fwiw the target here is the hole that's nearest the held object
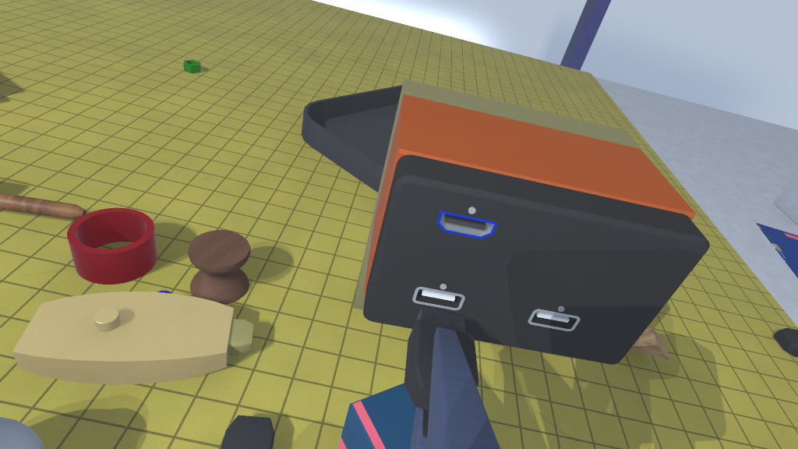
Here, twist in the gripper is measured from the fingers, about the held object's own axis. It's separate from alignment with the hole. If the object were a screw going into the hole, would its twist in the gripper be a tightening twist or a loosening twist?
It would be a tightening twist of 5 degrees.
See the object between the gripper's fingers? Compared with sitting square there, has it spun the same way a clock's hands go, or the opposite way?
It has spun the same way as a clock's hands, by 5°.
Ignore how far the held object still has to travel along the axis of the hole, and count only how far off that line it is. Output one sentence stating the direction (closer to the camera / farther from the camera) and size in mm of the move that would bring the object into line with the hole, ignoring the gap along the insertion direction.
Move it 1.4 mm farther from the camera.
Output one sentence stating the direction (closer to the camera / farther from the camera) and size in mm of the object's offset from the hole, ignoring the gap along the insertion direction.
The object is 1.4 mm closer to the camera.
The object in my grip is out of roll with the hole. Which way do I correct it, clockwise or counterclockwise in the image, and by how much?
Counterclockwise, by 5°.
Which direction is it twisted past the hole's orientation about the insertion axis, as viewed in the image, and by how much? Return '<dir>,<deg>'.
clockwise,5
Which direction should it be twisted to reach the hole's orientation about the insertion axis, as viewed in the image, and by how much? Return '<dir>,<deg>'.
counterclockwise,5
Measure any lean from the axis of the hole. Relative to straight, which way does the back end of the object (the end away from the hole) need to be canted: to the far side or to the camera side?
Far side
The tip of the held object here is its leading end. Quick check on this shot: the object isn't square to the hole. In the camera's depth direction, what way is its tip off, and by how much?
Away from the camera, 10°
